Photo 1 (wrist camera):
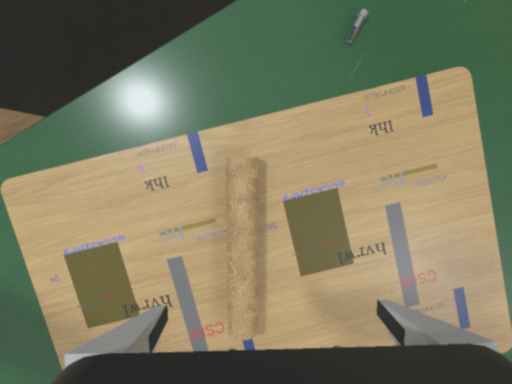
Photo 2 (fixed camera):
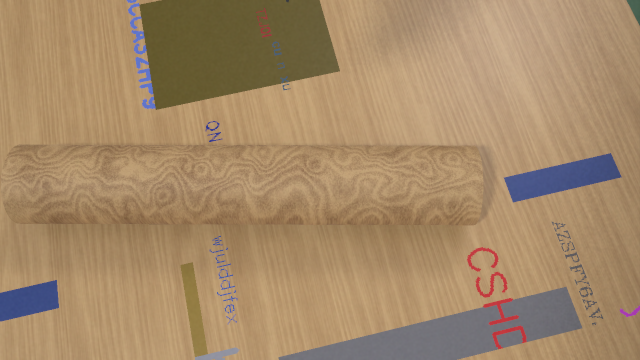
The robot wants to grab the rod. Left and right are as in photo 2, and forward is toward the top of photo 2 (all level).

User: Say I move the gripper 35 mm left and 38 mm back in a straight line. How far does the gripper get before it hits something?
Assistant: All the way
